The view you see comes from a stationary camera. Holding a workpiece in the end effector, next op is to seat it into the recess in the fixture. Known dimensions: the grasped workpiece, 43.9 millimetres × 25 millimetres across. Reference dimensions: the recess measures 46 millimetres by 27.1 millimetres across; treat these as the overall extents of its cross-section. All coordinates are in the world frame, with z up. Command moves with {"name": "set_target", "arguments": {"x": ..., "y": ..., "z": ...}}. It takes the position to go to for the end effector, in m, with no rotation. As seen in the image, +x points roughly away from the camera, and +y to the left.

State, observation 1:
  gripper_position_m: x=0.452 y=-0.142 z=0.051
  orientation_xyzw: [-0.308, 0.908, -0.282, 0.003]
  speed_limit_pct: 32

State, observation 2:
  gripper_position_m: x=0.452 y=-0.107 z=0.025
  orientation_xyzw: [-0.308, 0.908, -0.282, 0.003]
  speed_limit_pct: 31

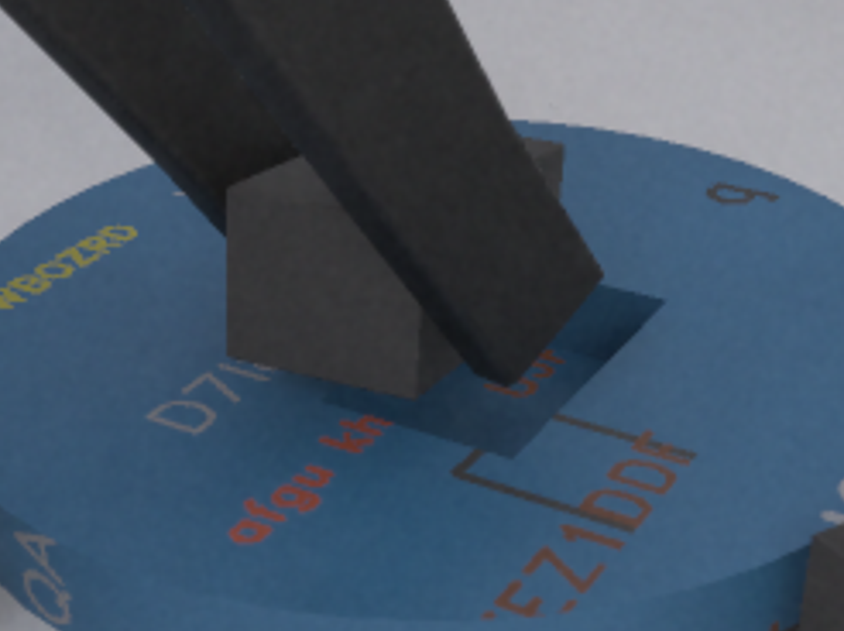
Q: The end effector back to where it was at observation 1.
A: {"name": "set_target", "arguments": {"x": 0.452, "y": -0.142, "z": 0.051}}
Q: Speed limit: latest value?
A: 31%
